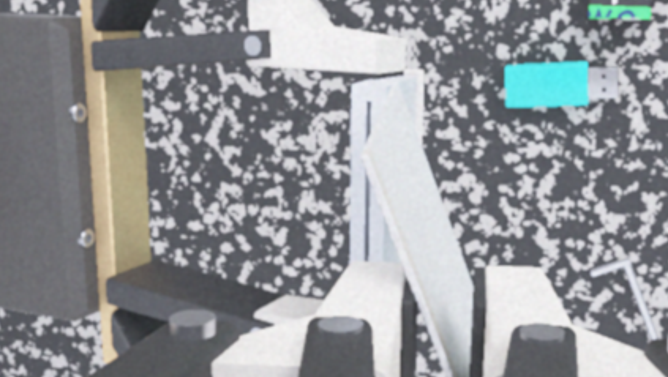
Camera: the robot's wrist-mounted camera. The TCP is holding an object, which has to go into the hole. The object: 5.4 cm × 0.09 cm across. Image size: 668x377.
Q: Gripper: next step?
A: Swing the object's rear end 10° to the left, pivoting on its tip. Twist it 22° clockwise, as seen from its rear end. Shift the object 17 mm to the left and 6 mm toward the bottom of the picture. Then slide it straight in.
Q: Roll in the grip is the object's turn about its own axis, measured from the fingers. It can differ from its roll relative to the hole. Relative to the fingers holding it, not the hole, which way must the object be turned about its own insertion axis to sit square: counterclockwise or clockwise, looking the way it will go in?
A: Clockwise
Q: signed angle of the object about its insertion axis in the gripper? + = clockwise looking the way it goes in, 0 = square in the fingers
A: -22°
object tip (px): [439, 201]
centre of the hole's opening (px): [367, 222]
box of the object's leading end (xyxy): [395, 87, 480, 308]
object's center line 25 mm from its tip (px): [440, 231]
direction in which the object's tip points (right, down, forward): [-0.01, -0.28, 0.96]
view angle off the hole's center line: 19°
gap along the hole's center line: 5 mm
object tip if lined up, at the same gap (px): [361, 227]
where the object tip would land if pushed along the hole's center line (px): [443, 196]
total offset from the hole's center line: 19 mm
